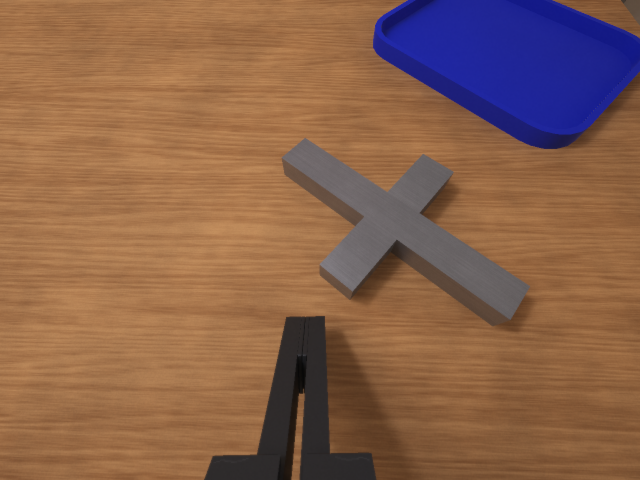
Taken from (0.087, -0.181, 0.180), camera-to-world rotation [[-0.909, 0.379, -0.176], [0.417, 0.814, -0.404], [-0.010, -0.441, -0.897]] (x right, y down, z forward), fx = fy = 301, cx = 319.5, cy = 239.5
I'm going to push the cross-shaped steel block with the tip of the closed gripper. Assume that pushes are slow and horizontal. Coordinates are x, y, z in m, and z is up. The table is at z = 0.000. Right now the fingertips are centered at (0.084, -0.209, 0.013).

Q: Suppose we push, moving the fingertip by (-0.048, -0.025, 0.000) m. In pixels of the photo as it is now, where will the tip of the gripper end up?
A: (363, 258)

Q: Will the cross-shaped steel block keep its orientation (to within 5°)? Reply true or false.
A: true
